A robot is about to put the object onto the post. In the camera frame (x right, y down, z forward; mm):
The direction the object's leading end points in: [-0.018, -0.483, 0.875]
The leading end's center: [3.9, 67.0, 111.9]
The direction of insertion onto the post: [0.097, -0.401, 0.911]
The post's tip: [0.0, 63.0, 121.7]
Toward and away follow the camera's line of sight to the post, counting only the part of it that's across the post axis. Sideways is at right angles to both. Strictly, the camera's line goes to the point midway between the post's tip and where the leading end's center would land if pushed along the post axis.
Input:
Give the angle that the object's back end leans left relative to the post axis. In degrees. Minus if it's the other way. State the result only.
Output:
-7
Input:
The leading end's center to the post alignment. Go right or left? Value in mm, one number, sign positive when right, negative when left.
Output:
-4.9
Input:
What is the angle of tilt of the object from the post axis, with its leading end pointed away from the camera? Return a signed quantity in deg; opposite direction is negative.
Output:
-5
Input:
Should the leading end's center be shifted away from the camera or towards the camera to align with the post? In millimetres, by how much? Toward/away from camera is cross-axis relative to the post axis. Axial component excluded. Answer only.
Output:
away, 0.6 mm
